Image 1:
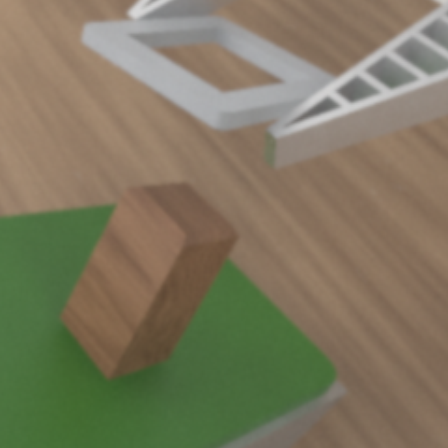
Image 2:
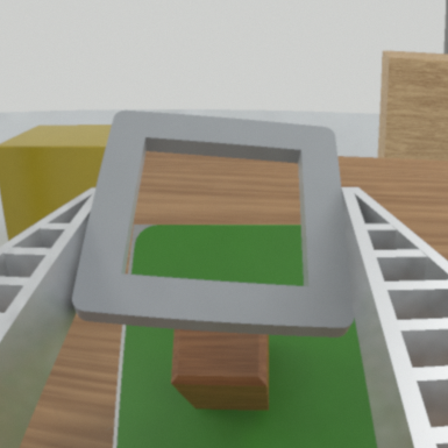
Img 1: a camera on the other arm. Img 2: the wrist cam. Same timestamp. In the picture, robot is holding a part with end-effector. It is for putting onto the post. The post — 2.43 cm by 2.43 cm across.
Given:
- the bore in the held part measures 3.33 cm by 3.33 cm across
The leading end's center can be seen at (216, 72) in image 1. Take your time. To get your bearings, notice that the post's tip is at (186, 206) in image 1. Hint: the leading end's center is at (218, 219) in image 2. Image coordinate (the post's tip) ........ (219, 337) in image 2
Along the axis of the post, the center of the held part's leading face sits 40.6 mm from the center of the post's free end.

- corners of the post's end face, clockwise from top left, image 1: (138, 186), (187, 181), (233, 226), (186, 234)
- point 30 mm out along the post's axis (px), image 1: (236, 115)
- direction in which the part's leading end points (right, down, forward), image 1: [-0.24, 0.91, 0.35]
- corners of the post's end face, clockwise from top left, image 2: (182, 299), (259, 300), (258, 376), (177, 374)
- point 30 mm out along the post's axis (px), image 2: (205, 299)
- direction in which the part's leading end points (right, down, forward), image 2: [-0.14, 0.60, 0.78]
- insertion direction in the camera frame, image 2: [0.00, 0.48, 0.88]
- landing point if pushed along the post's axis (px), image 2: (232, 289)
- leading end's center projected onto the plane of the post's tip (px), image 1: (147, 203)
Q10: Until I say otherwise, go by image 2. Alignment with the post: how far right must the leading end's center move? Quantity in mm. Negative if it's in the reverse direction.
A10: -7
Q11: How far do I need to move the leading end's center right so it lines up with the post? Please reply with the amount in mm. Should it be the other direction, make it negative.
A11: -7
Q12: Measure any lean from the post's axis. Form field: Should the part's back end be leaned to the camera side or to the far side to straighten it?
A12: The back end should be leaned 6.6° to the camera side.
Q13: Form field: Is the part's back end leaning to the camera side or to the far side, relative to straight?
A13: The back end leans 6.6° to the far side.
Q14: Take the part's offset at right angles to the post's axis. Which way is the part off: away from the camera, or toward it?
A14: away
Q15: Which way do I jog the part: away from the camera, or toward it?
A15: toward
